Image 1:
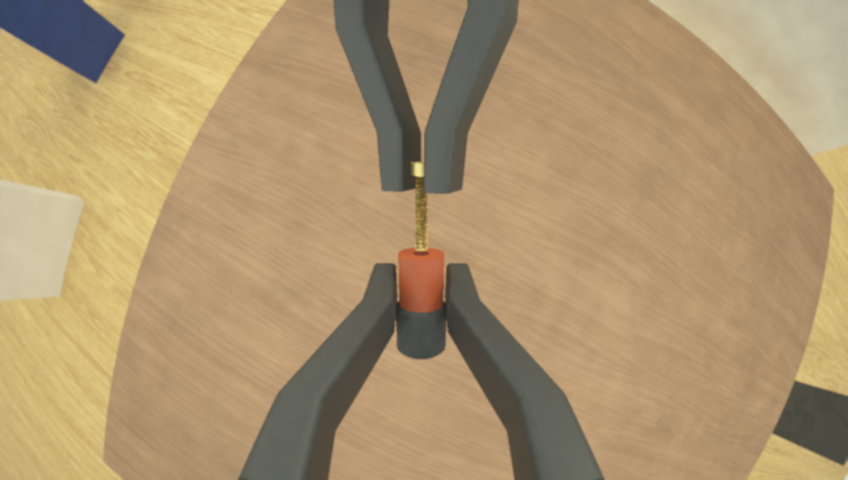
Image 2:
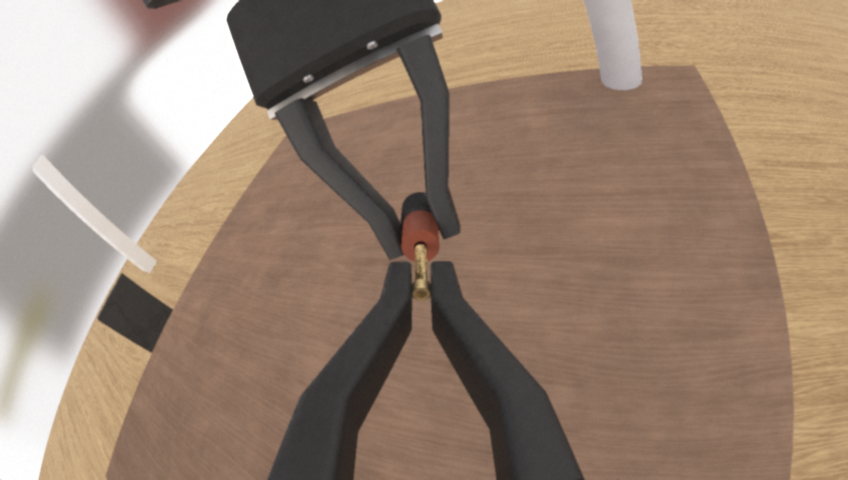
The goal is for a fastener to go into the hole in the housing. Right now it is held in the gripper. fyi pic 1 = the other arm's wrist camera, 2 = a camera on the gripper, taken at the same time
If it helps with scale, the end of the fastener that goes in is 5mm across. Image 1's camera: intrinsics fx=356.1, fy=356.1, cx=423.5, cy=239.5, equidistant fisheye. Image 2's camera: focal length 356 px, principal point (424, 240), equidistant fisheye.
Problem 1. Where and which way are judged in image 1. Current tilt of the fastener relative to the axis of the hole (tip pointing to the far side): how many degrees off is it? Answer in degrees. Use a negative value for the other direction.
0.0
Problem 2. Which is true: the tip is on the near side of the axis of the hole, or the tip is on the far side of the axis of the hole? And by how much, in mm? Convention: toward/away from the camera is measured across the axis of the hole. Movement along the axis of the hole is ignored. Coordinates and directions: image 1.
0 mm
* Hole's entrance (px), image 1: (421, 253)
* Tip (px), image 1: (421, 249)
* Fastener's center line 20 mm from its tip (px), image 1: (421, 197)
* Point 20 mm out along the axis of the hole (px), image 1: (421, 201)
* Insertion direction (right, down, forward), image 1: [0.00, 0.97, 0.25]
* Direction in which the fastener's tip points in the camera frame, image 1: [0.00, 0.97, 0.25]
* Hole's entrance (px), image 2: (420, 246)
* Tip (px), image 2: (420, 248)
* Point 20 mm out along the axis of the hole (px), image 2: (421, 272)
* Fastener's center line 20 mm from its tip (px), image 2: (421, 274)
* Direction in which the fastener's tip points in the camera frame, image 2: [-0.02, -0.51, 0.86]
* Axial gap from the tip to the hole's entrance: 2 mm
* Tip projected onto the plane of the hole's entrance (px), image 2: (420, 246)
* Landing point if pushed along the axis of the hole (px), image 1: (421, 253)
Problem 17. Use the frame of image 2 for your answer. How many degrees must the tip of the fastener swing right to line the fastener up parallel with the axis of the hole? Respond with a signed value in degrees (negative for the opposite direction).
0.0
